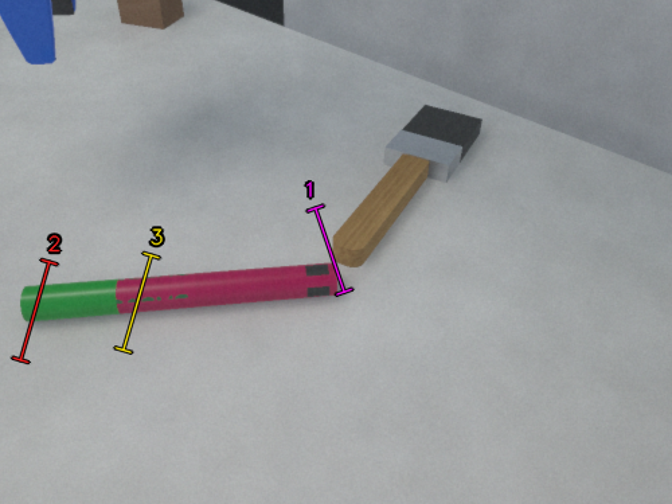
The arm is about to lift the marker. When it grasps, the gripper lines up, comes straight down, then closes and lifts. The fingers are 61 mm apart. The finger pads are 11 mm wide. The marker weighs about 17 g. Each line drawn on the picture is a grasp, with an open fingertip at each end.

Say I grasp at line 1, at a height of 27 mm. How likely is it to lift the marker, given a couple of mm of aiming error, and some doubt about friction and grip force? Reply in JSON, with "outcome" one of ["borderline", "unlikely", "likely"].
{"outcome": "unlikely"}
